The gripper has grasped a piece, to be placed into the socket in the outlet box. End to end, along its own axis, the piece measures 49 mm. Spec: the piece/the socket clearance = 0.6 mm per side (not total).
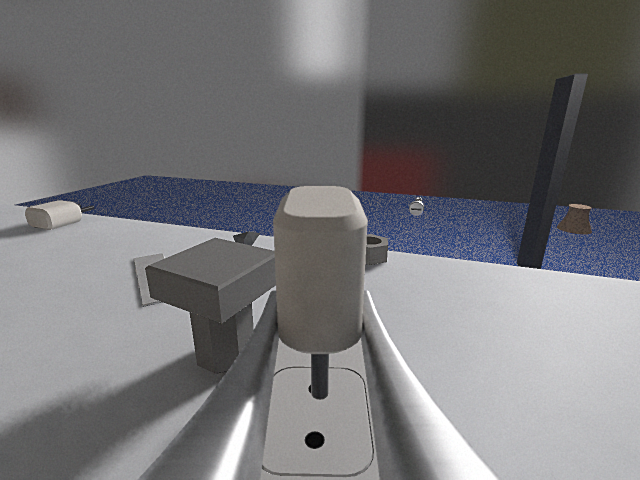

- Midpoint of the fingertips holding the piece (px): (319, 300)
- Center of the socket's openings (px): (315, 412)
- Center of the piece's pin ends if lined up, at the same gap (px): (315, 366)
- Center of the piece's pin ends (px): (319, 369)
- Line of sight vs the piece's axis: 50°

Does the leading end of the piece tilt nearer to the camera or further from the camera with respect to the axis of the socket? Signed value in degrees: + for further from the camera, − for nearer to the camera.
0
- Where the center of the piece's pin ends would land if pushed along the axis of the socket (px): (319, 414)

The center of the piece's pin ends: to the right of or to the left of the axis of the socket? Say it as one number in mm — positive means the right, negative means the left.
1.2

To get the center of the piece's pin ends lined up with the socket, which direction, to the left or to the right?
Left

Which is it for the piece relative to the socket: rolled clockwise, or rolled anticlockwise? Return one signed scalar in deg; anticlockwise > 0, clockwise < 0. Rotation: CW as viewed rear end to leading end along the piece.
1

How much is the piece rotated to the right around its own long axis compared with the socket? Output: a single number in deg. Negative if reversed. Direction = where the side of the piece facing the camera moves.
1
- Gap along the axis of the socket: 16.8 mm
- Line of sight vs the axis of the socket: 44°
